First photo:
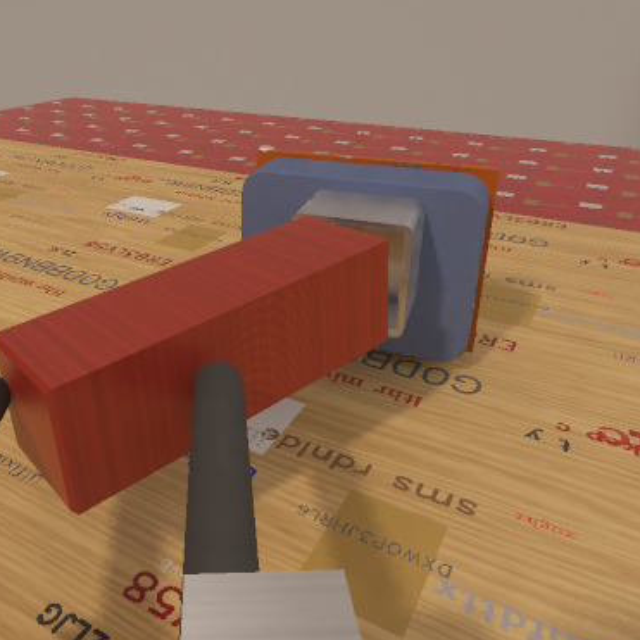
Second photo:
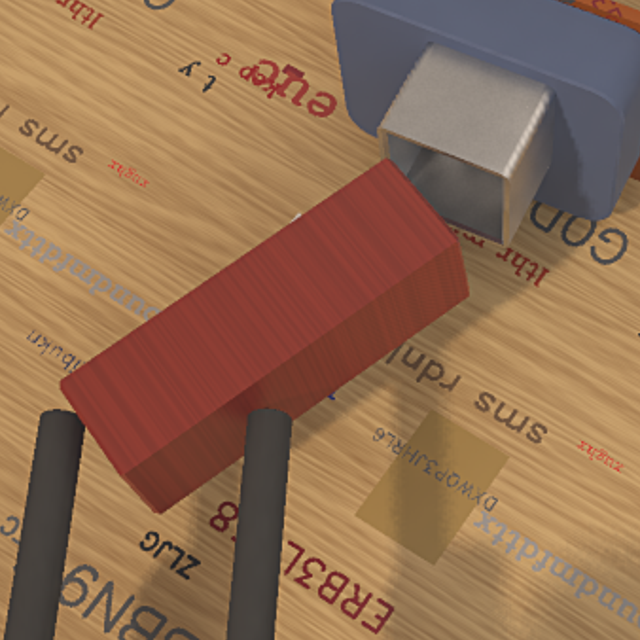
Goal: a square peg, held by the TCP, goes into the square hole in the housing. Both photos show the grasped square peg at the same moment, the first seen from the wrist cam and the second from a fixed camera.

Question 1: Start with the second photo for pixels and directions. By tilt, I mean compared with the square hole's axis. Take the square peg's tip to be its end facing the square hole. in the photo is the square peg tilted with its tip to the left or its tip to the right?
right
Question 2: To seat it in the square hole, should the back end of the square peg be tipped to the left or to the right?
right
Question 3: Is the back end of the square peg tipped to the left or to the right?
left
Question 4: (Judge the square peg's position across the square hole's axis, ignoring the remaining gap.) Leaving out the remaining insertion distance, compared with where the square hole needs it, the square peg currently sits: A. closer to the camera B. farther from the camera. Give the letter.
A
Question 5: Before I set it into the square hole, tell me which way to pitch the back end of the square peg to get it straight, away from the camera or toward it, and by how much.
Toward the camera by 13°
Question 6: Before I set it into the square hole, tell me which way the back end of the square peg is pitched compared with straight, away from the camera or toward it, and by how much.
Away from the camera by 13°
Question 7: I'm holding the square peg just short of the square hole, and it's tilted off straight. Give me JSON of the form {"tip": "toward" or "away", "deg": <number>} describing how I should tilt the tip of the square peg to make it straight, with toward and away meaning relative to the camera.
{"tip": "away", "deg": 13}
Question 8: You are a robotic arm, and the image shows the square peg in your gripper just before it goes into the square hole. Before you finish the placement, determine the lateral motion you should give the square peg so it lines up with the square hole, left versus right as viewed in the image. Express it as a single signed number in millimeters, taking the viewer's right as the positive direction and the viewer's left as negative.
-1.6 mm
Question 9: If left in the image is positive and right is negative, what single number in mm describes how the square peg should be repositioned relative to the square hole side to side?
+1.6 mm
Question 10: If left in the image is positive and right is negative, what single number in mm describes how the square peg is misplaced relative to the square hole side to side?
-1.6 mm
